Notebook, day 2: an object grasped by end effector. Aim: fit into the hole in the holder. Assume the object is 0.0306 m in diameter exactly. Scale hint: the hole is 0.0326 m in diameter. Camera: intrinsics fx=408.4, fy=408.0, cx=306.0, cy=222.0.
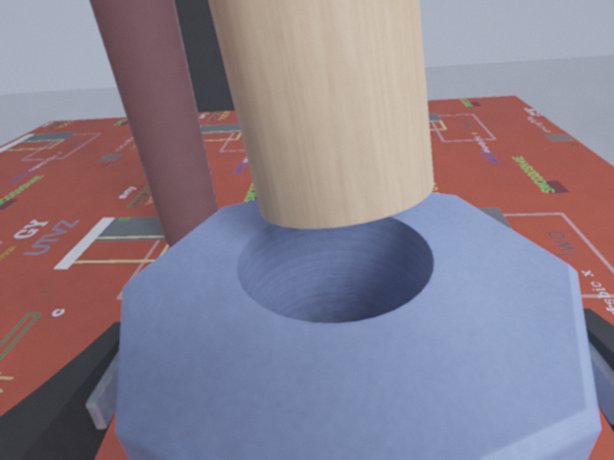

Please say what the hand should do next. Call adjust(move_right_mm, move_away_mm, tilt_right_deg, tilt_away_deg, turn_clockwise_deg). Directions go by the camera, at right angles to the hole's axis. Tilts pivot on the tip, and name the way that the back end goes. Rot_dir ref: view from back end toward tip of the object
adjust(-2.3, -9.0, 7, -8, 0)

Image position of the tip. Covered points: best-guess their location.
(344, 193)

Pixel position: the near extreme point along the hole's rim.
(334, 323)

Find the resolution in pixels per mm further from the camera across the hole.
3.4

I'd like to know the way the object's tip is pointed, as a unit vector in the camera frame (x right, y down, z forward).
[0.19, 0.92, 0.35]

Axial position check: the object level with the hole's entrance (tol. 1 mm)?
No

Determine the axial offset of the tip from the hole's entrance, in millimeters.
6.9

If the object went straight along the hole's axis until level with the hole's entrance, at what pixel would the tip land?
(345, 226)
